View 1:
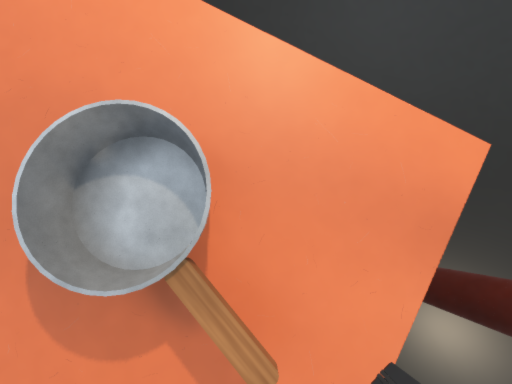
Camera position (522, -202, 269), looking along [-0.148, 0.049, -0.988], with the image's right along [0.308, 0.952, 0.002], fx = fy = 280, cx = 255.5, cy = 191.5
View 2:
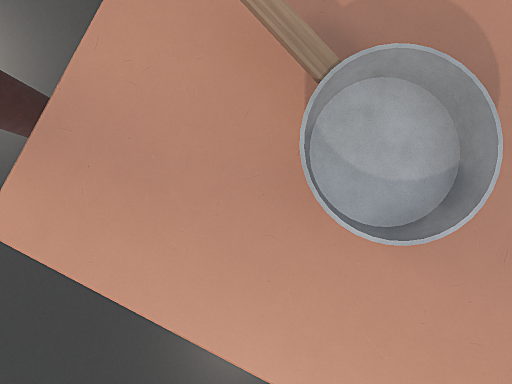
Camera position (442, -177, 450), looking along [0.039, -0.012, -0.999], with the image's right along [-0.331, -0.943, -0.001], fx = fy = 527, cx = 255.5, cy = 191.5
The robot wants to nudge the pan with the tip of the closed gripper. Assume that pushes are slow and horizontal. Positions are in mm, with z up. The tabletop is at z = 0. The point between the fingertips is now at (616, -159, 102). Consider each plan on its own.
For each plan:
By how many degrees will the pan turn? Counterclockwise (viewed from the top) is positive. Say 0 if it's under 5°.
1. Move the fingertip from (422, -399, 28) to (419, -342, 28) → -14
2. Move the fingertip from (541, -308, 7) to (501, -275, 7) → 21
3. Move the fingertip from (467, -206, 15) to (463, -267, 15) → 0
